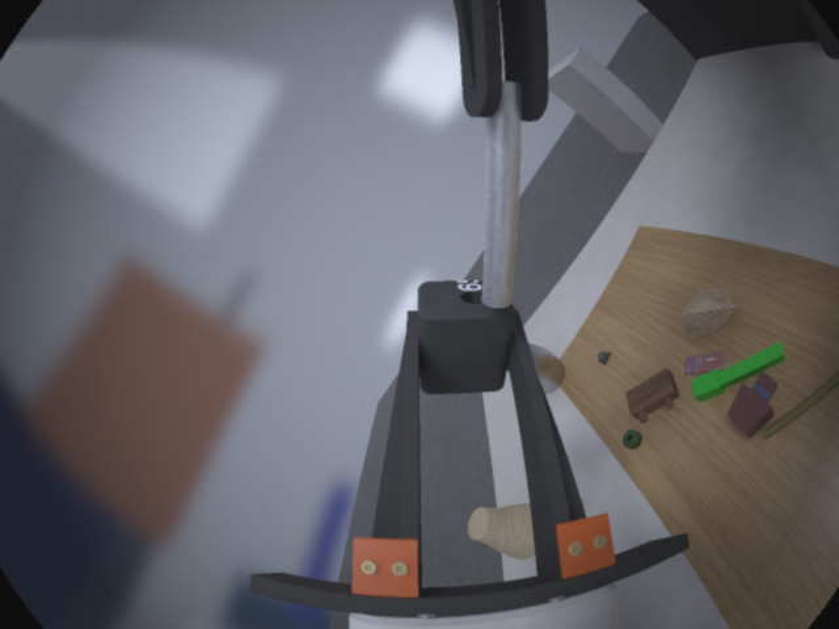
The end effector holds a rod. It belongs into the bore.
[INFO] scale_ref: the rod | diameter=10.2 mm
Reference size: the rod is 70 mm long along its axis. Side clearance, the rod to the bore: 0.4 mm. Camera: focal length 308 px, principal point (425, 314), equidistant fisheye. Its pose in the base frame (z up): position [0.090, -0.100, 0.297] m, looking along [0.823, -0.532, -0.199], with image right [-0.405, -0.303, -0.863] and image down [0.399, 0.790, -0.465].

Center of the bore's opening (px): (474, 297)
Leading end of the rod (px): (496, 300)
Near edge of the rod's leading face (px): (496, 308)
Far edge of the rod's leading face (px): (496, 294)
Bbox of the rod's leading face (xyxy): [481, 293, 510, 308]
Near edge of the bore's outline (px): (473, 303)
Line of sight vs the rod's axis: 62°
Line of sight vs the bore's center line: 63°
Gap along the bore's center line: 6.1 mm
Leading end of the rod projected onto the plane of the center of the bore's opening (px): (494, 316)
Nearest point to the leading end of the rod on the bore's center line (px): (474, 283)
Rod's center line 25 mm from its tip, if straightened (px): (502, 230)

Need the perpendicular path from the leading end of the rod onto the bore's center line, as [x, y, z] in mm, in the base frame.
[9.8, -10.8, 5.6]

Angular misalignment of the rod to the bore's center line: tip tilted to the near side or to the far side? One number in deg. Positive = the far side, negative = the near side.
+1

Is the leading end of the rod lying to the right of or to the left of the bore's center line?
Right

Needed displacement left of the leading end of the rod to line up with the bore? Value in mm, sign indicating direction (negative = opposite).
+8.3

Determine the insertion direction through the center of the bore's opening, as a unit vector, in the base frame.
[0.75, 0.41, -0.52]

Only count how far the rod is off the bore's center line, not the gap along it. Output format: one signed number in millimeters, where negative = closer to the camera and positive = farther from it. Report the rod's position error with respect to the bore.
-13.2

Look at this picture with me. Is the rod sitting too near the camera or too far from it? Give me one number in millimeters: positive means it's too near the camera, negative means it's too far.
+13.2 mm

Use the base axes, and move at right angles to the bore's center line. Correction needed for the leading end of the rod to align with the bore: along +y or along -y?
-y
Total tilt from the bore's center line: 1°
